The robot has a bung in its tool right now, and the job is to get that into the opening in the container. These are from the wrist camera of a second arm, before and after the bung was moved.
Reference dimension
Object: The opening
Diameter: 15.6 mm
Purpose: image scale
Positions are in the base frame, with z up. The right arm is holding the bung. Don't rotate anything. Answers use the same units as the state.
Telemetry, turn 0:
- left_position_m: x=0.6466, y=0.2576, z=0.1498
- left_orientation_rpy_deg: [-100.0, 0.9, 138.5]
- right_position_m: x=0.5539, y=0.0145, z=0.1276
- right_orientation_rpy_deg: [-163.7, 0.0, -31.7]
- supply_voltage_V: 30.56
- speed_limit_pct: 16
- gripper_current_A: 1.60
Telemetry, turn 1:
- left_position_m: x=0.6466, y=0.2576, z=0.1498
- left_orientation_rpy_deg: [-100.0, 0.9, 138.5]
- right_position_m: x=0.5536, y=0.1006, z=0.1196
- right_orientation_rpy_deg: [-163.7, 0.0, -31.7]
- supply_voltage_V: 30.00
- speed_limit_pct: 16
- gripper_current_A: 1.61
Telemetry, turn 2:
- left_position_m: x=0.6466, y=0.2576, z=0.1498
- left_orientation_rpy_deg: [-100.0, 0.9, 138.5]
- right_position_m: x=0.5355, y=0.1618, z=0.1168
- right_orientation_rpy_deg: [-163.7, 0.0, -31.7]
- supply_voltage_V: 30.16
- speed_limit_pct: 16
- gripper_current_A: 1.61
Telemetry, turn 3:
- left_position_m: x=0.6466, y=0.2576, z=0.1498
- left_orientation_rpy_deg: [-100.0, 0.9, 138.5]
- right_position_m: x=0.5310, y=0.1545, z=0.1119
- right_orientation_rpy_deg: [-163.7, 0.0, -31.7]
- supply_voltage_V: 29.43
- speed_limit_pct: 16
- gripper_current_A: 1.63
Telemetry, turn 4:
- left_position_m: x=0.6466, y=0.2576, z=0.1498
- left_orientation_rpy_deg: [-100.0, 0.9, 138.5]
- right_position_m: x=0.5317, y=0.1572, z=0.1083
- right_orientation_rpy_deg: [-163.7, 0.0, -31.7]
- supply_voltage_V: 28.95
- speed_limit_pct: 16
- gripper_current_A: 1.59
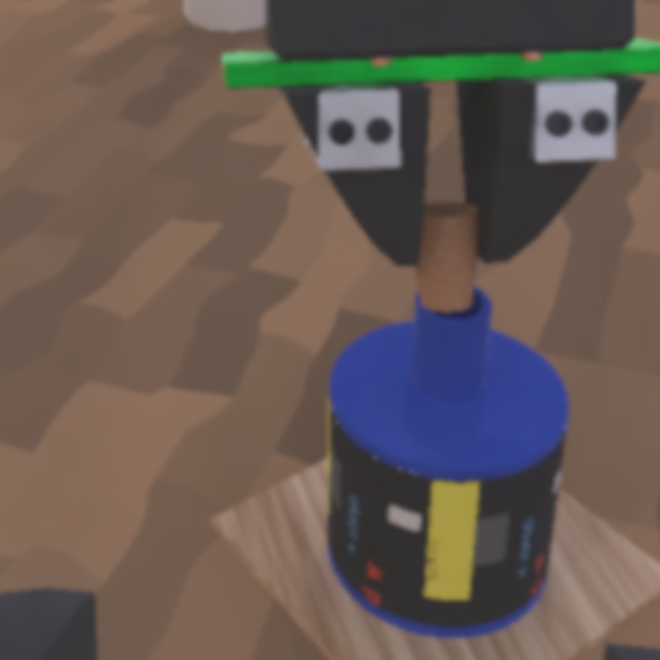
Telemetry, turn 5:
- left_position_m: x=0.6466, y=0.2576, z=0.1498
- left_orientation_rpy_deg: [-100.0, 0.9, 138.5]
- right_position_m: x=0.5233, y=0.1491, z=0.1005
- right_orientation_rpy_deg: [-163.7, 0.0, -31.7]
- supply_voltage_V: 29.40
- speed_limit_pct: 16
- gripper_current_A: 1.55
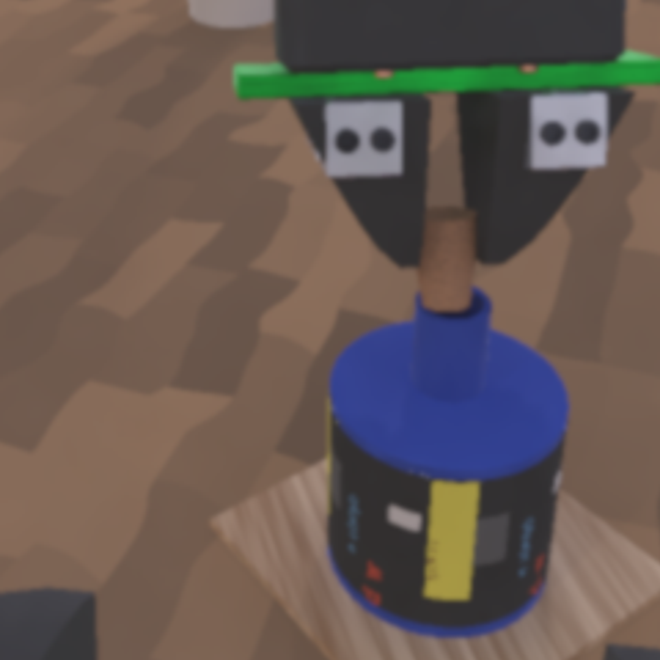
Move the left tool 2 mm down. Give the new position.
x=0.6466, y=0.2576, z=0.1478
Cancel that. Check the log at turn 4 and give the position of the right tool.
x=0.5317, y=0.1572, z=0.1083
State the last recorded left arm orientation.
[-100.0, 0.9, 138.5]
